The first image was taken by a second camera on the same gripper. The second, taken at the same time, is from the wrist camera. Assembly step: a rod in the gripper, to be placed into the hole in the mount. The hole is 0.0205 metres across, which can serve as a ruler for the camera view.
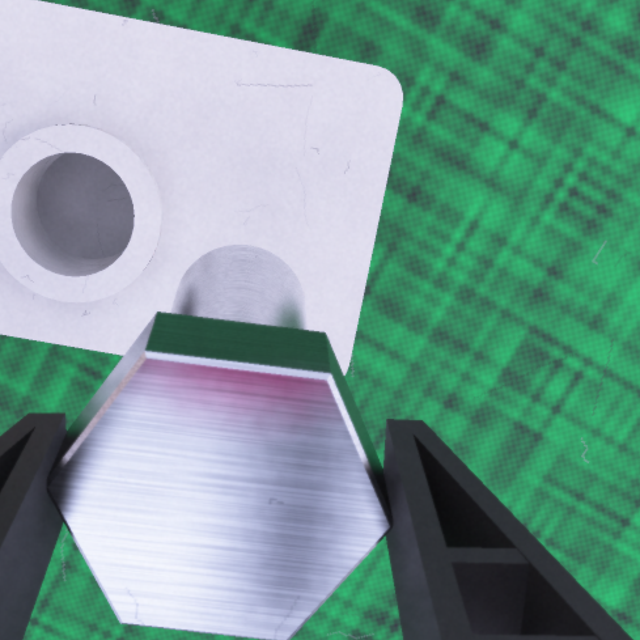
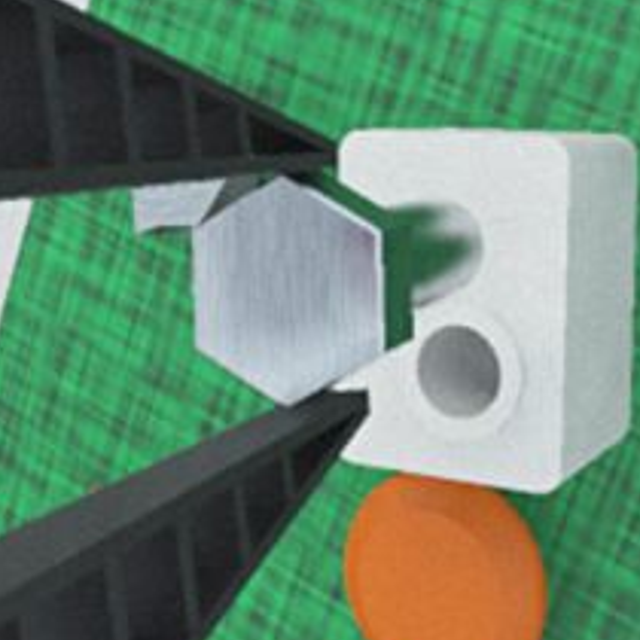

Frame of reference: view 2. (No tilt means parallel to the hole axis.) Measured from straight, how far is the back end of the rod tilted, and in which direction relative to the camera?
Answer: 7°, toward the camera
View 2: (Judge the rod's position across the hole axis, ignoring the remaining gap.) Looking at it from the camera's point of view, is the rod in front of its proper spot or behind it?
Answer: front
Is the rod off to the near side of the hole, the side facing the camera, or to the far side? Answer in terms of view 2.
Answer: near
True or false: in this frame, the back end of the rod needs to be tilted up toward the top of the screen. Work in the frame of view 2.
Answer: True
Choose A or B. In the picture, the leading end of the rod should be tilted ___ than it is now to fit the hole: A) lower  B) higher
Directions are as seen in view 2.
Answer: A
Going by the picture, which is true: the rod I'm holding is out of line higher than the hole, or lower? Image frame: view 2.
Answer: higher
